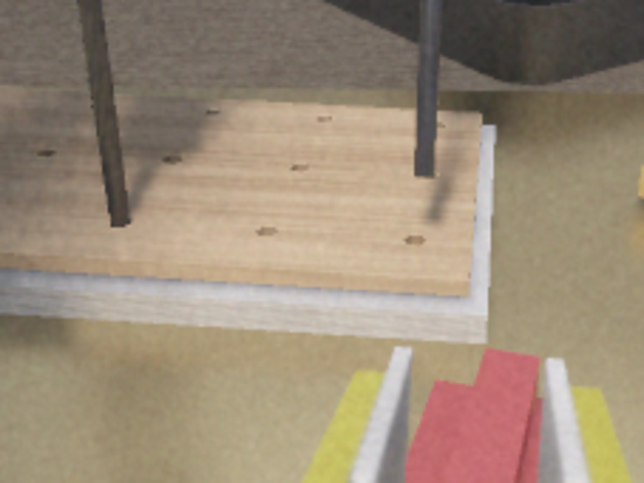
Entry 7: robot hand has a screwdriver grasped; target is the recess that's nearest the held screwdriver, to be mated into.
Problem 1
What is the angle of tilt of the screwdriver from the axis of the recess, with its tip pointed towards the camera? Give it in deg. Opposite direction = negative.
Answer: +21
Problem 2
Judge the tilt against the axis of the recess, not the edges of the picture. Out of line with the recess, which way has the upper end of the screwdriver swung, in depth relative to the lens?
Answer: Away from the lens
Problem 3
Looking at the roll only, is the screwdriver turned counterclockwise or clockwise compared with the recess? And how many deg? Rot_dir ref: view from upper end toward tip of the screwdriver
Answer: Can't tell exactly from this view: somewhere between 27 degrees clockwise and 36 degrees counterclockwise. A closer look or another angle would help.
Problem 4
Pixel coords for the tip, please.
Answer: (424, 177)
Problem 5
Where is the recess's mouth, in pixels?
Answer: (415, 239)
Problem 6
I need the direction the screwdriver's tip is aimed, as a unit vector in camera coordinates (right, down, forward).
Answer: [-0.04, 1.00, 0.05]
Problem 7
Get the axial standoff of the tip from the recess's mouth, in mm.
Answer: 19.7
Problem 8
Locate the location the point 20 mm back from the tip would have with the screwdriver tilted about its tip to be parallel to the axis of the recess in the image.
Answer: (425, 106)
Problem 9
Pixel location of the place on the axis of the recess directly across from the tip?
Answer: (416, 174)
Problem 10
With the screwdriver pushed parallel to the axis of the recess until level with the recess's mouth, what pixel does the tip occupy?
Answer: (422, 242)
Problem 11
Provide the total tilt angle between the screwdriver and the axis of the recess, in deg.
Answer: 21
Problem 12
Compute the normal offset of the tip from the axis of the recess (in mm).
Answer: 2.6
